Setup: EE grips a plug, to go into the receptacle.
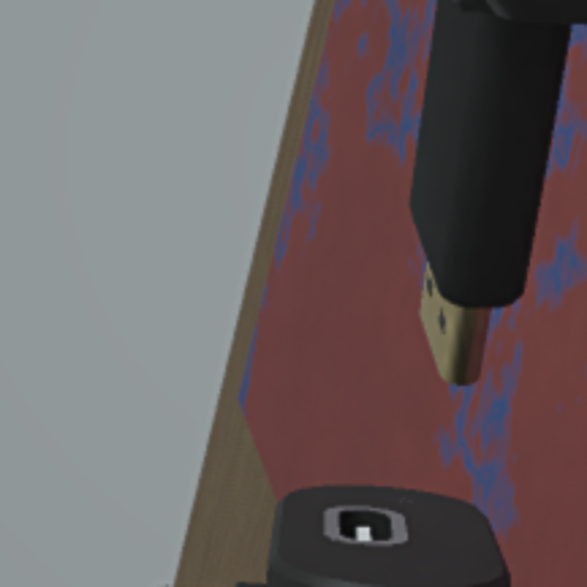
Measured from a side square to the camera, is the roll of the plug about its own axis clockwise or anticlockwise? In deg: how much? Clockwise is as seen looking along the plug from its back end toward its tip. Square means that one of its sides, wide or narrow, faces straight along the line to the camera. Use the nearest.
18 degrees anticlockwise
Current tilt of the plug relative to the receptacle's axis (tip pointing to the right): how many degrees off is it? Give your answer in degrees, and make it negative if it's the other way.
-3
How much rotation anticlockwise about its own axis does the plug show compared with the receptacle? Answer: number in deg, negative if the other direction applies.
+12
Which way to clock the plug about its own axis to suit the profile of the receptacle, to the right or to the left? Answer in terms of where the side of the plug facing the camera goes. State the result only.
Left
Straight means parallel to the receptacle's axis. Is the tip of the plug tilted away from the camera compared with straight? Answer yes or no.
yes
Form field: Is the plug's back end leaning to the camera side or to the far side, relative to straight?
The back end leans 30° to the camera side.
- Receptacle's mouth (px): (365,525)
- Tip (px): (448,346)
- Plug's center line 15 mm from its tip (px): (482,137)
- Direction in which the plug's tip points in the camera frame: [-0.11, 0.85, 0.51]
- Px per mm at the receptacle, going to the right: 16.3
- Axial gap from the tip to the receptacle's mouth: 11.3 mm
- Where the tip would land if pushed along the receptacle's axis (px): (434,530)
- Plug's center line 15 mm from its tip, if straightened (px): (467,103)
